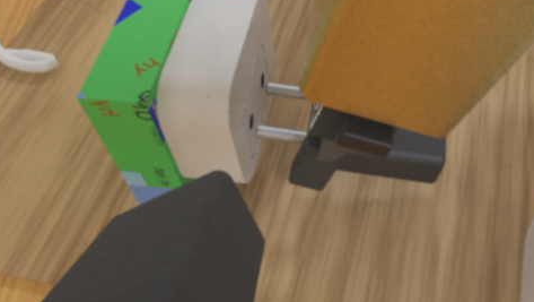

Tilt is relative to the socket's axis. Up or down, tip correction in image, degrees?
Down 4°

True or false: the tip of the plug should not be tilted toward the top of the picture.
True

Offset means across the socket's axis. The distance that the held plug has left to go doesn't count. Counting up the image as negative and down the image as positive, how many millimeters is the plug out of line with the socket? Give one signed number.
+3.0 mm

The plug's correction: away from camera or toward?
Toward the camera.

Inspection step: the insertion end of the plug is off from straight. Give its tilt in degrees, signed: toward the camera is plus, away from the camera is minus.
6°

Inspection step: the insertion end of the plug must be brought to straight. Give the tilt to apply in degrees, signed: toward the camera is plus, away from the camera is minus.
-6°

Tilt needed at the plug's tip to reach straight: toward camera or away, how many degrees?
Away, 6°
